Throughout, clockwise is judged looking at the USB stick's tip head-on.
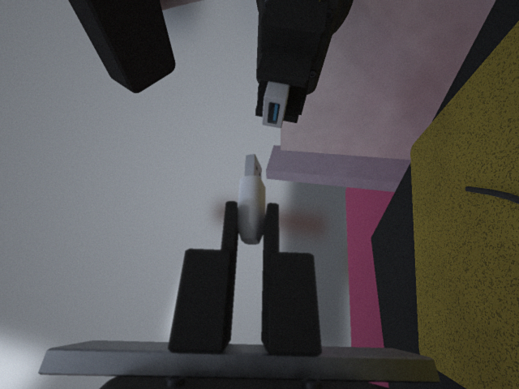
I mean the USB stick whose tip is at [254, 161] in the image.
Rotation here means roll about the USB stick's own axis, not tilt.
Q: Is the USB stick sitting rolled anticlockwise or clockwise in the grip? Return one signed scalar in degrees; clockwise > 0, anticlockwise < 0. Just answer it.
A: 18
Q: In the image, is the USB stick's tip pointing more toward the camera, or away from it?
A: away
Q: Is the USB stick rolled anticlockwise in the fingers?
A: no
